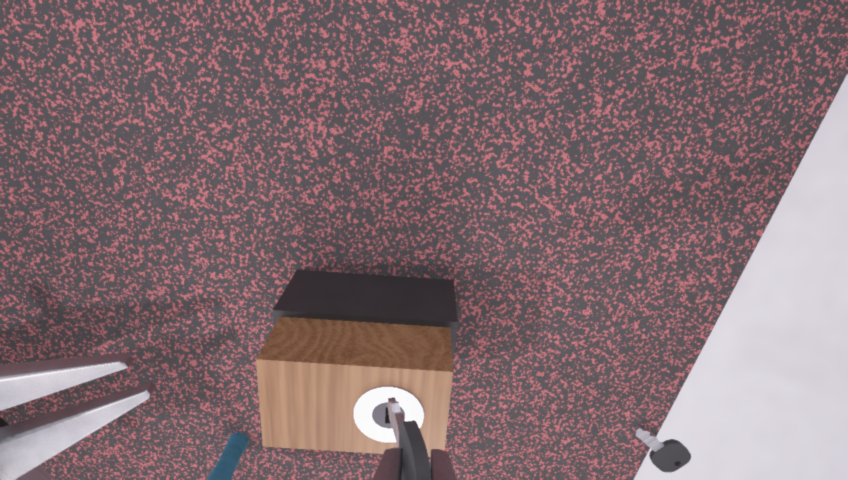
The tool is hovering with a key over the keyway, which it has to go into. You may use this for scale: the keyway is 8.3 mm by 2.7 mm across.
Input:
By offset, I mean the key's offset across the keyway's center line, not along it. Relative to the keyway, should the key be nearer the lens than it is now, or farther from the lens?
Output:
Farther
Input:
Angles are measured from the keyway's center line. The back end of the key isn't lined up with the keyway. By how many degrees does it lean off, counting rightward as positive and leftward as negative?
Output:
+13.2°
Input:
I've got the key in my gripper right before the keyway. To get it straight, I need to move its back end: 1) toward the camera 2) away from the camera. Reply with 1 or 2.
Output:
2
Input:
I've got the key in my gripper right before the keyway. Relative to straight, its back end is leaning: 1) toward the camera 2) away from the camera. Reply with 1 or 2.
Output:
1
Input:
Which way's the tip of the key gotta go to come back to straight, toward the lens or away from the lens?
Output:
Toward
